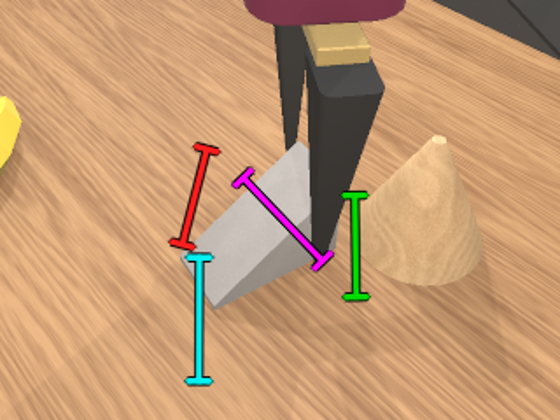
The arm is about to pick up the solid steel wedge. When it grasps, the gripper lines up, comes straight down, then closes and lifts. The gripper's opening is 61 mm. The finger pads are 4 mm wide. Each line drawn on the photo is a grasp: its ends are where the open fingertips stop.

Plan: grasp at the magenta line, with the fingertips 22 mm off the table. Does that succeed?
Yes.
